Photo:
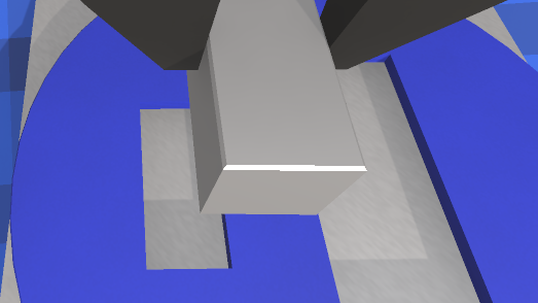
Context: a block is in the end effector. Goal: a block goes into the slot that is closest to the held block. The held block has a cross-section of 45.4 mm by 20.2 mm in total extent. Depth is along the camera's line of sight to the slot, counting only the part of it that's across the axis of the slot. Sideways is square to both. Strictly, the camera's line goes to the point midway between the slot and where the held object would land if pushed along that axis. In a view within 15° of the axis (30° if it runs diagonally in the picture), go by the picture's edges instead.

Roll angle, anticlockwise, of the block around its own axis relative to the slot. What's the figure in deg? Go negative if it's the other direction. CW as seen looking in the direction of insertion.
-1
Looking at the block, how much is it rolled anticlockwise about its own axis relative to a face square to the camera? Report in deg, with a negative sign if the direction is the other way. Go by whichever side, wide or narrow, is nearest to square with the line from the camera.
28
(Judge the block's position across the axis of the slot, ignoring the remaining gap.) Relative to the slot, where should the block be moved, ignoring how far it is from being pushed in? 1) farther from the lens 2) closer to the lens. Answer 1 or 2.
2
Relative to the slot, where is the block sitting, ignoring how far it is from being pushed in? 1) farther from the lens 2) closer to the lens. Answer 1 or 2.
1
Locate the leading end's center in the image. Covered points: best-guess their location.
[238, 99]
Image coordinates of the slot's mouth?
[181, 176]
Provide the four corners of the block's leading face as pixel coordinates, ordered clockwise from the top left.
[182, 13], [266, 14], [311, 212], [202, 211]
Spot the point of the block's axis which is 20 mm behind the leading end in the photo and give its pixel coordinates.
[265, 41]
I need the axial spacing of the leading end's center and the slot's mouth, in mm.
42.1 mm
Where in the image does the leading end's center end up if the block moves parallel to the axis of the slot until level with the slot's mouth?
[208, 176]
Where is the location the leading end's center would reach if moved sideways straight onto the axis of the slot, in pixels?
[201, 99]
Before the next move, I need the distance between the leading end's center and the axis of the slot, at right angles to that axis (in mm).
7.5 mm
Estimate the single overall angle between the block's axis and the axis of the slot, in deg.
2°
